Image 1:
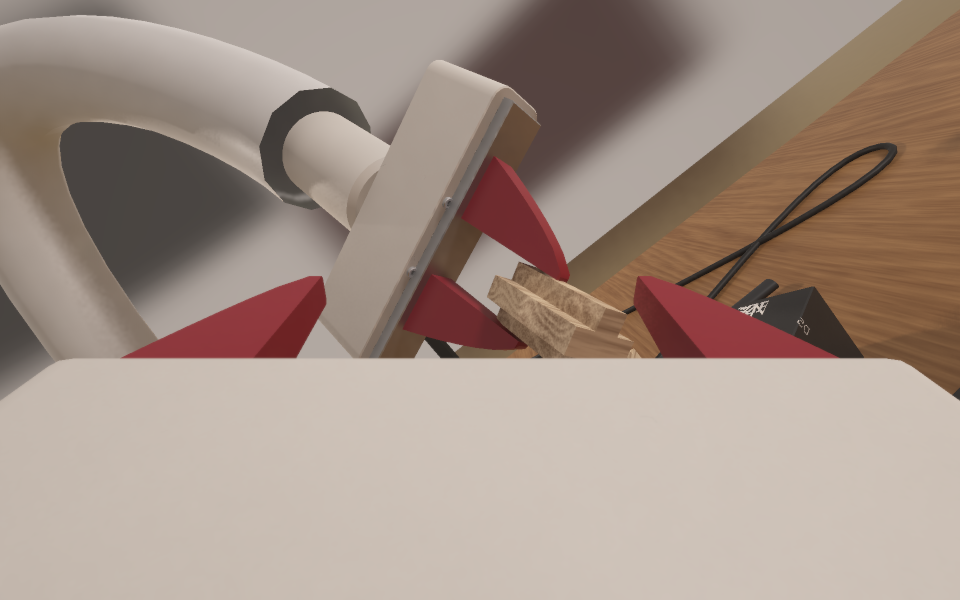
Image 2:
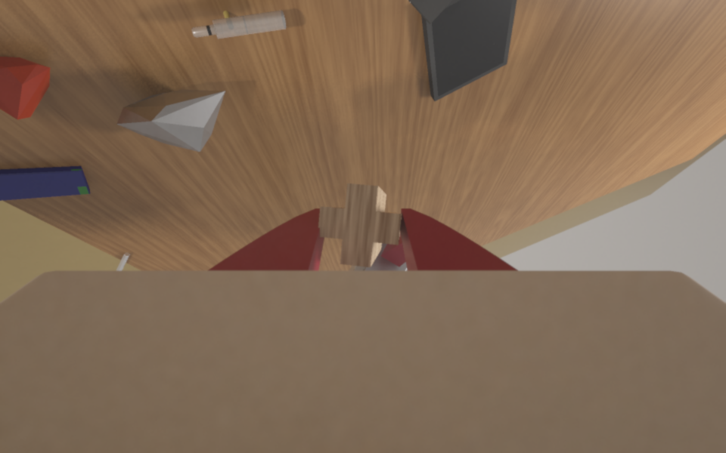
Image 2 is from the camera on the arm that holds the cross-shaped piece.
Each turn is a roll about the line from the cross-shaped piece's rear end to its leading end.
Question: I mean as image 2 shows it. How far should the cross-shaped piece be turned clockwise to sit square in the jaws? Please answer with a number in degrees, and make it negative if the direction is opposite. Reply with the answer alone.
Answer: -5

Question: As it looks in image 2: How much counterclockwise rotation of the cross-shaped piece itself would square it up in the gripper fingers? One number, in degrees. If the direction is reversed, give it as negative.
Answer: 5

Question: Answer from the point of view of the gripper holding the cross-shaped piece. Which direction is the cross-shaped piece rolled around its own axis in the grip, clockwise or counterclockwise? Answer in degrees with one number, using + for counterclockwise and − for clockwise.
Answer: -5
